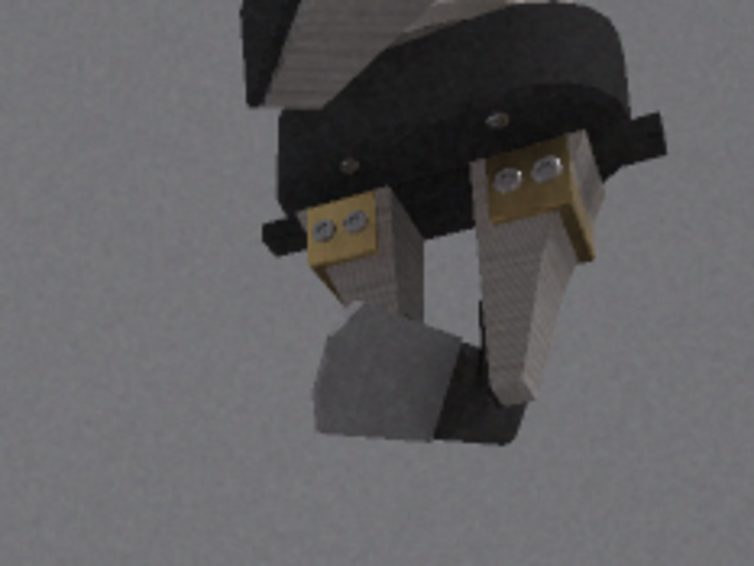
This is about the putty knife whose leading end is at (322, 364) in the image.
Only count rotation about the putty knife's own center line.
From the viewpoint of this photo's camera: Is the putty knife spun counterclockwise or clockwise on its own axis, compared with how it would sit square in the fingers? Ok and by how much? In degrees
23° clockwise
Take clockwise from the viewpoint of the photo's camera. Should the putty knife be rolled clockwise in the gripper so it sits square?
no
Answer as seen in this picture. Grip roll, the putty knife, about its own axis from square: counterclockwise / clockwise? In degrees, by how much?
23° clockwise
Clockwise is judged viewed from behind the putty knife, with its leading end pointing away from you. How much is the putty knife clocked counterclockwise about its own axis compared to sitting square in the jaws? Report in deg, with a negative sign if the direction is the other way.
23
